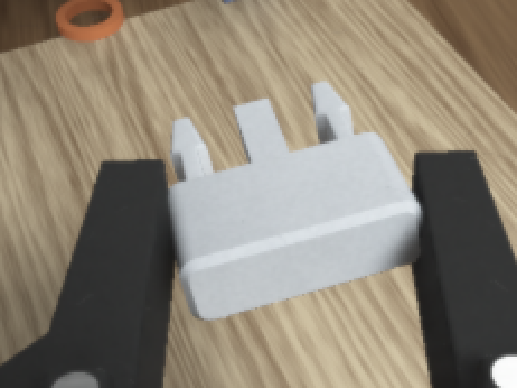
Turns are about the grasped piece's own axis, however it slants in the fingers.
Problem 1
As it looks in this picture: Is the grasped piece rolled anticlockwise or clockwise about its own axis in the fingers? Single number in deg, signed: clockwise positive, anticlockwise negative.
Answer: -9
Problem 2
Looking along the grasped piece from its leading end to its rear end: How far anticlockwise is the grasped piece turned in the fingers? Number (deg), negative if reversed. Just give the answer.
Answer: -9
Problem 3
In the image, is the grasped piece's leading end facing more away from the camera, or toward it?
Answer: Away
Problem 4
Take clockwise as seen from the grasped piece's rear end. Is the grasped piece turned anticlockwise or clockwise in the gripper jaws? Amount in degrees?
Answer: Anticlockwise, 9°
